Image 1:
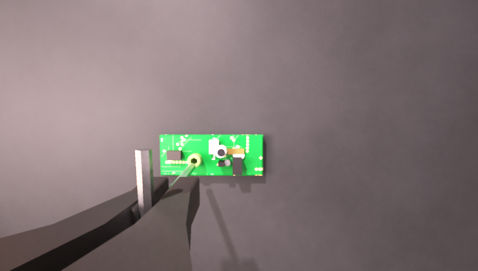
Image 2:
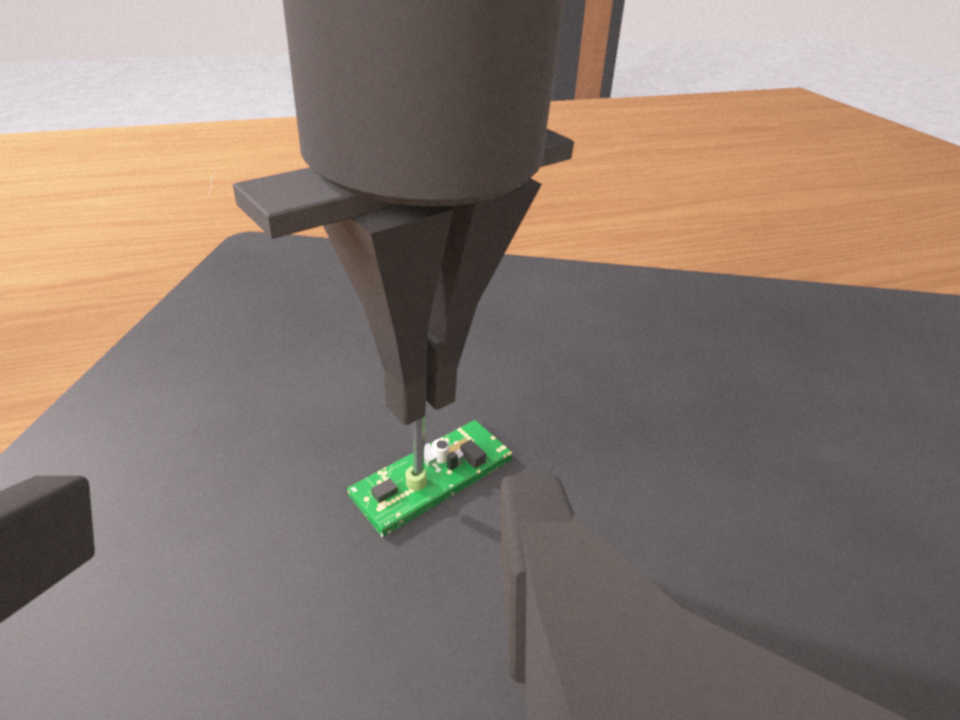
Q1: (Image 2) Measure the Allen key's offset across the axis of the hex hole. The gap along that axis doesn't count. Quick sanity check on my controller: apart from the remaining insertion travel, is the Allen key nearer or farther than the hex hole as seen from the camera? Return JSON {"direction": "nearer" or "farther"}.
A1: {"direction": "nearer"}
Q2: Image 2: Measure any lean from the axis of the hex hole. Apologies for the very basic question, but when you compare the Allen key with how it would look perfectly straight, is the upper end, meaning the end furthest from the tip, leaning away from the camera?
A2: No
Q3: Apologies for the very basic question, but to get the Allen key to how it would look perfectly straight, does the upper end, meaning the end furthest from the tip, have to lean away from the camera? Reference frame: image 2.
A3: Yes
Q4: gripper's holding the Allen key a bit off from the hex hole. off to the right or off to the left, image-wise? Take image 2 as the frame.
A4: to the right
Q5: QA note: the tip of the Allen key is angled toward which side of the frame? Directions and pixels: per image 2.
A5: Left
